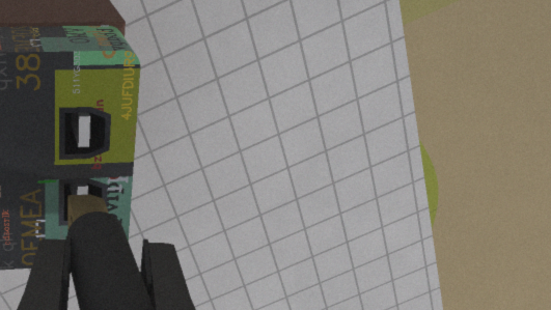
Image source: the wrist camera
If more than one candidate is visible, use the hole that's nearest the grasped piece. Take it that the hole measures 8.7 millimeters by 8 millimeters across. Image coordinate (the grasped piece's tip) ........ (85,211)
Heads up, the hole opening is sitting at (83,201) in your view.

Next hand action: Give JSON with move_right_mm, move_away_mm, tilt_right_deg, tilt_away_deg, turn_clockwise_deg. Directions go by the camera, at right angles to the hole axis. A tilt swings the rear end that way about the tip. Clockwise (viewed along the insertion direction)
{"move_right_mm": 0.1, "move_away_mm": 0.0, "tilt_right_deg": 0, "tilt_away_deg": 0, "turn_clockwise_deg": 0}
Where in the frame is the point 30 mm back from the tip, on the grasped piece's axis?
(111,296)
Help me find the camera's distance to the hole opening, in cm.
14.9 cm
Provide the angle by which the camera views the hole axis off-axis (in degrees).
29 degrees
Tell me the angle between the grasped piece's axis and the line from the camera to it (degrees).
30 degrees
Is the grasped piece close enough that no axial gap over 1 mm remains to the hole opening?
No
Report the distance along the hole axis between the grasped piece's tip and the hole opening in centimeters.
0.40 cm
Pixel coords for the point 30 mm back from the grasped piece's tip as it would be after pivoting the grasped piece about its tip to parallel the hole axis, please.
(111,295)
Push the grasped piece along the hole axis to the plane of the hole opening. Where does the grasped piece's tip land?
(82,201)
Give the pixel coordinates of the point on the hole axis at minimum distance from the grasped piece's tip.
(85,211)
